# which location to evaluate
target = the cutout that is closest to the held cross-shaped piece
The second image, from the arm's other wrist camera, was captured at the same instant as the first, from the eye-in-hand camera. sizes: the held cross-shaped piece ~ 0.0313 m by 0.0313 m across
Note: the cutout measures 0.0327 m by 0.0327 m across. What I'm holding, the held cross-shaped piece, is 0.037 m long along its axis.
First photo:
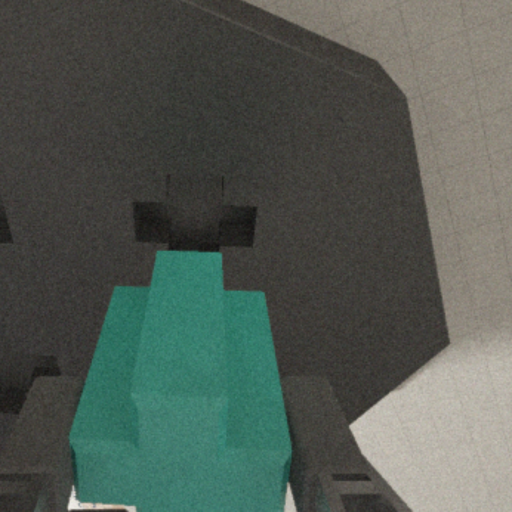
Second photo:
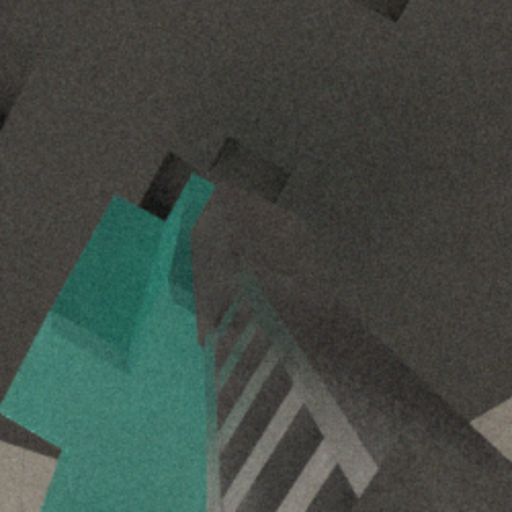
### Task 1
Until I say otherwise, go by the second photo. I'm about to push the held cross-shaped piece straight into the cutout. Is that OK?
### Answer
No. Tilt the held cross-shaped piece's rear end 9.7° left and 5.8° up in the image, pivoting on its leading end. Then slide it straight in.

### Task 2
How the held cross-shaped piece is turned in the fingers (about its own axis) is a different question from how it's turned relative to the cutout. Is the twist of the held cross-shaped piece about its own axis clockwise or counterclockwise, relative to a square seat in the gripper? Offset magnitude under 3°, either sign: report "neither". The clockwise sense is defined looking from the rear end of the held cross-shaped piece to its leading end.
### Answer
neither

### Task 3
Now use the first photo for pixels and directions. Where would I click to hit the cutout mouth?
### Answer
(193, 224)

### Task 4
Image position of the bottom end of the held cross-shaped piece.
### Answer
(188, 310)

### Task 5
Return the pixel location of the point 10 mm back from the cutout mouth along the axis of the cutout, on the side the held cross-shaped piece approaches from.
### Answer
(192, 250)

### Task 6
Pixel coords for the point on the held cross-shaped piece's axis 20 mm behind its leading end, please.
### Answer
(184, 385)

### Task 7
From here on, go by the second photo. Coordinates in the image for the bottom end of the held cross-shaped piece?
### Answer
(184, 273)

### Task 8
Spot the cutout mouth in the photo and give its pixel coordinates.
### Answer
(219, 224)

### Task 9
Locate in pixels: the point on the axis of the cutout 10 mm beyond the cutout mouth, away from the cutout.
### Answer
(209, 238)

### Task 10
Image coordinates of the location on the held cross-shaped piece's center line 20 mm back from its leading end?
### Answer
(171, 346)

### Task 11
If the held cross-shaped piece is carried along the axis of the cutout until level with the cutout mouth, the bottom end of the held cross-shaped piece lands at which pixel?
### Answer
(219, 224)

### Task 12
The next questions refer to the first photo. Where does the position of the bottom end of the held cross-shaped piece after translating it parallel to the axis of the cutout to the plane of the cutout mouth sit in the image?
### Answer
(194, 225)
